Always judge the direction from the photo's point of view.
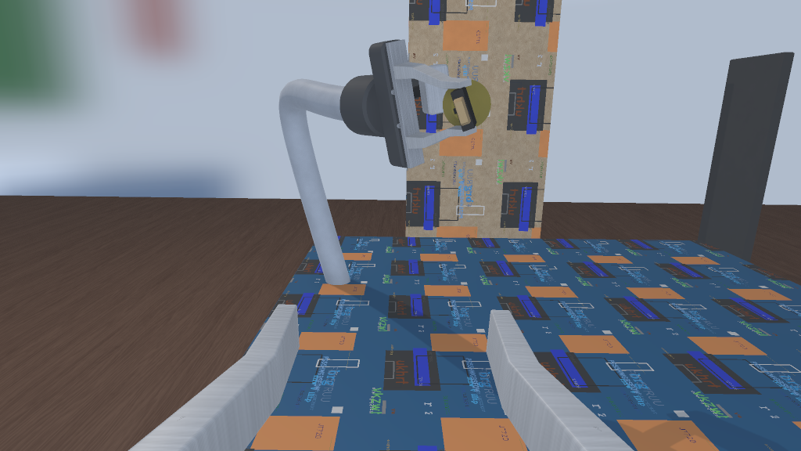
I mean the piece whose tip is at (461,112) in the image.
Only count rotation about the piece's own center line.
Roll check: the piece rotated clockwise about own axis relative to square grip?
no
